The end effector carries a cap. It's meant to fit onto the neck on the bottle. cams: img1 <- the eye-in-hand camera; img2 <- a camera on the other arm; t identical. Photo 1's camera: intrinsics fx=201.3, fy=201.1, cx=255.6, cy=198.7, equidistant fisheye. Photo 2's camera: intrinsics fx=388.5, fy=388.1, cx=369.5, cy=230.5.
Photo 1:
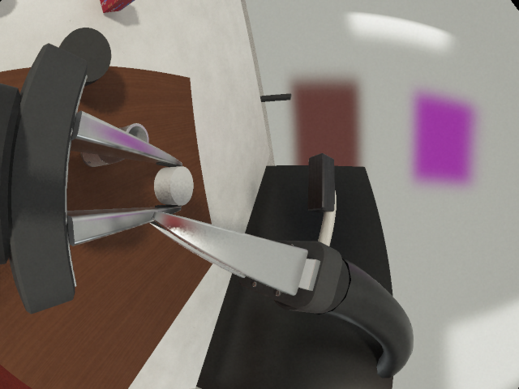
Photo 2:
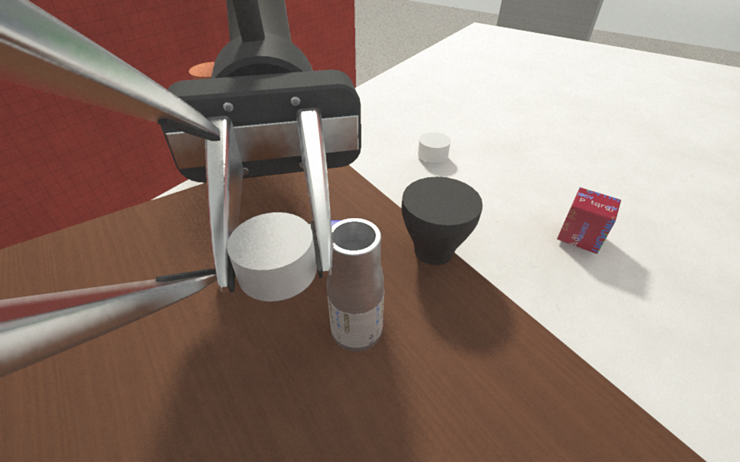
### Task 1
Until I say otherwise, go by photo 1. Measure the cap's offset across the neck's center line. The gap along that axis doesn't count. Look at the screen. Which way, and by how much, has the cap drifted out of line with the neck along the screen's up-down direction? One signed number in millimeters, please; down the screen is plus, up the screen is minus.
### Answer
+38.7 mm

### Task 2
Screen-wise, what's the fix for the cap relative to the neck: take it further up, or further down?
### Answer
Take it further up on the screen.

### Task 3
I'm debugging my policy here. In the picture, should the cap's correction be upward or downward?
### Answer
Upward

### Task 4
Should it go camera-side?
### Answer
Yes.
